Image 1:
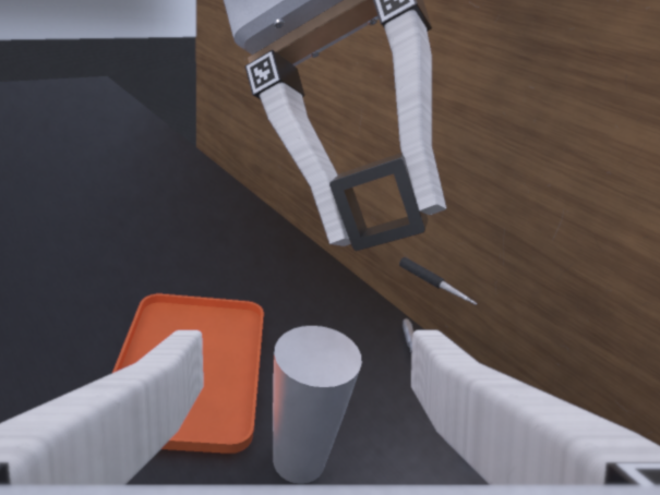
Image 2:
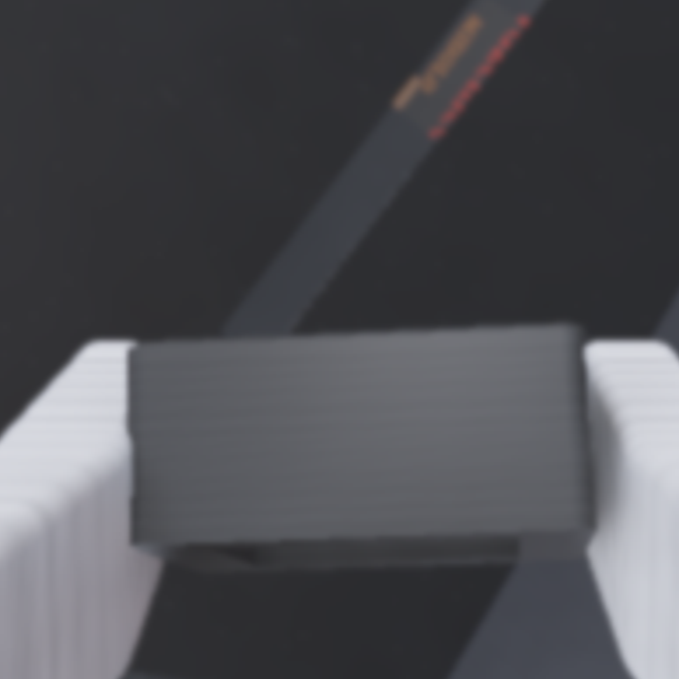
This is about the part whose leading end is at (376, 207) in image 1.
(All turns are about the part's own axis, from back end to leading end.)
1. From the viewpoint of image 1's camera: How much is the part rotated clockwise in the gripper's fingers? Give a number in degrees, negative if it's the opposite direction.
5
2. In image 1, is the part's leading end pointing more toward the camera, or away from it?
toward
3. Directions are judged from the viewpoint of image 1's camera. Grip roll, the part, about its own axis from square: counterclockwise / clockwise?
clockwise
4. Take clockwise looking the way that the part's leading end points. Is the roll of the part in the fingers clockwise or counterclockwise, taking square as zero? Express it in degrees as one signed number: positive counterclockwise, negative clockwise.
5
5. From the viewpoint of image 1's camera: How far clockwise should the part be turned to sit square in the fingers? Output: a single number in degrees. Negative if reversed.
-5
